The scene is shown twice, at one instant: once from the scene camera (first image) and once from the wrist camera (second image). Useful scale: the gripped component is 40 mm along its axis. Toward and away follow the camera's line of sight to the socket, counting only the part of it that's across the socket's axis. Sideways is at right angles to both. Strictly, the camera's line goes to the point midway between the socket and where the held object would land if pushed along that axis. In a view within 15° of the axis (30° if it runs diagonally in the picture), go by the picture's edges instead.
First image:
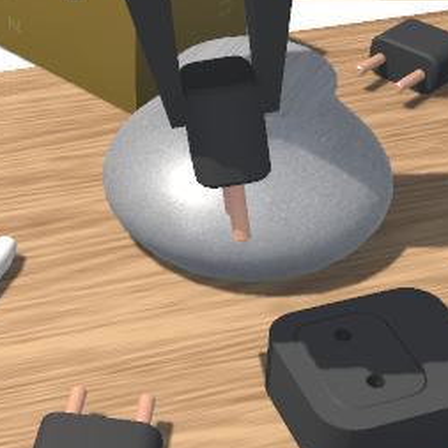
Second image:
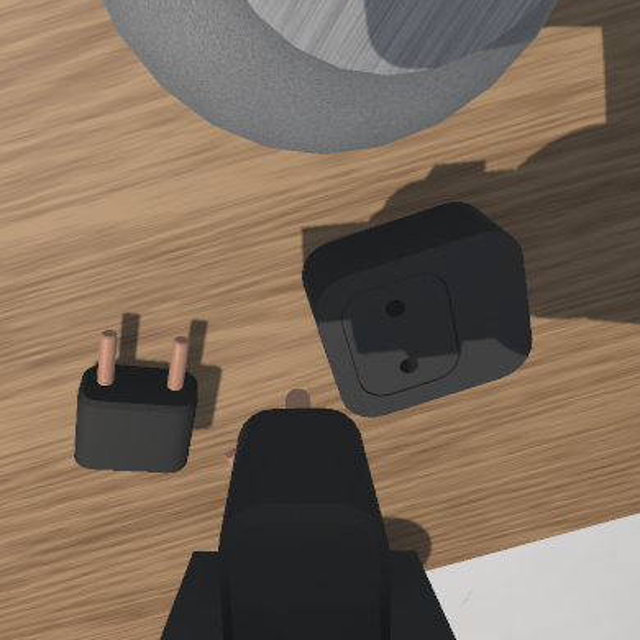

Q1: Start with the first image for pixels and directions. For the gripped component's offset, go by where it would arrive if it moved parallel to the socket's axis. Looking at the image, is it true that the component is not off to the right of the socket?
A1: Yes
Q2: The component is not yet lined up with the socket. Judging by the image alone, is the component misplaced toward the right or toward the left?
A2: Toward the left
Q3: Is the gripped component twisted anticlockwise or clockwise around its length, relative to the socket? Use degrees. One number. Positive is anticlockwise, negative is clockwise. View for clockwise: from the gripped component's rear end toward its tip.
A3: -16
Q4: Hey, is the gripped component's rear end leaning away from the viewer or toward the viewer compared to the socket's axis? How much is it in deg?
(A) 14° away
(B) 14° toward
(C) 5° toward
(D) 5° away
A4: A
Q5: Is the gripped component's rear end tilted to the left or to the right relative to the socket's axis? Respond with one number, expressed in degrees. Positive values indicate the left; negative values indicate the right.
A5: 12
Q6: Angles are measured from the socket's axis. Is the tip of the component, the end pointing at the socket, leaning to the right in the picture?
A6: Yes
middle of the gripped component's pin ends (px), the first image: (238,225)
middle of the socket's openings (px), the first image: (358,357)
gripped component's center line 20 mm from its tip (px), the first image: (227,151)
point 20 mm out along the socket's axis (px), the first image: (367,301)
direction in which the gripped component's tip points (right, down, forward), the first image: [0.16, 0.93, 0.34]
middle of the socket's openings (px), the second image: (402,338)
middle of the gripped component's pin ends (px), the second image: (299,448)
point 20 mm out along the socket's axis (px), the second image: (432,389)
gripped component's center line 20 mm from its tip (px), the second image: (302,521)
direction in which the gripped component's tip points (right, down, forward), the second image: [0.05, -0.16, 0.99]
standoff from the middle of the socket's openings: 40.3 mm
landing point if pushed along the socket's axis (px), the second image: (272,324)
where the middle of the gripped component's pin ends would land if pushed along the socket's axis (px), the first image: (231,342)
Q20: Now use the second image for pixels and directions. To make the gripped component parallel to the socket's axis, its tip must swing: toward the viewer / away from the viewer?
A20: toward
